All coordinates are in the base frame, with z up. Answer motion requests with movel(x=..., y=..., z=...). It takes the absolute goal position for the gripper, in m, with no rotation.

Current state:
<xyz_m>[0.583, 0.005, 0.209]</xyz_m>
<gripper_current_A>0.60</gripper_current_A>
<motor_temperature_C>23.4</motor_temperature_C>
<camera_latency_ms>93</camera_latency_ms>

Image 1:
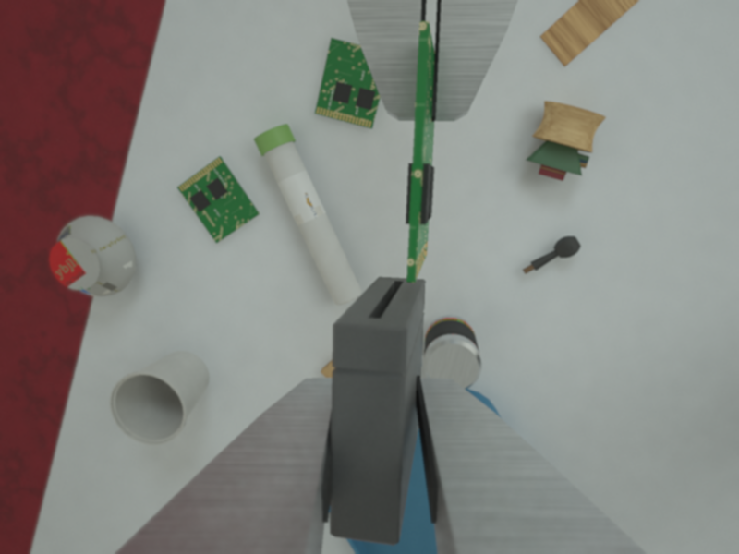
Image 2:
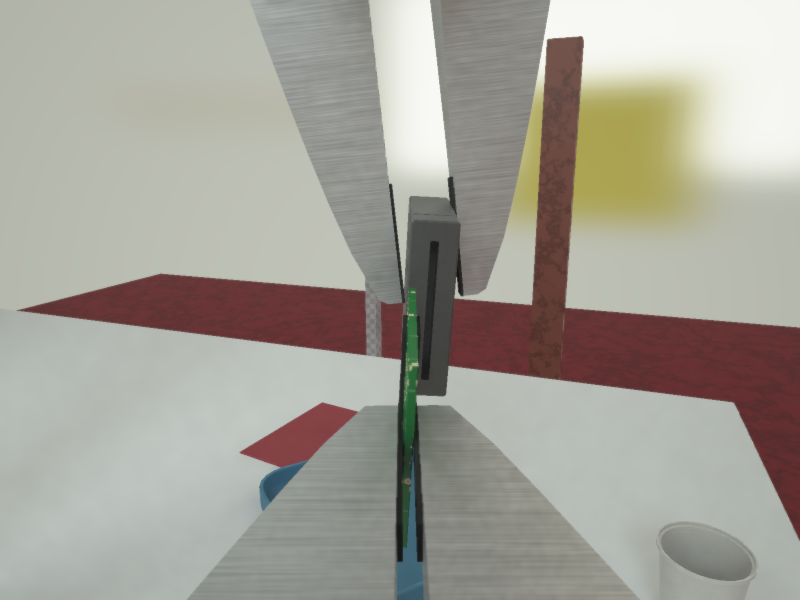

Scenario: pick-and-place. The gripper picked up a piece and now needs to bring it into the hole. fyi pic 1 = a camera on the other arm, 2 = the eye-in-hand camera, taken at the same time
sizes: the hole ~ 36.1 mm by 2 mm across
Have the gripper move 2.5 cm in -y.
movel(x=0.583, y=-0.020, z=0.209)
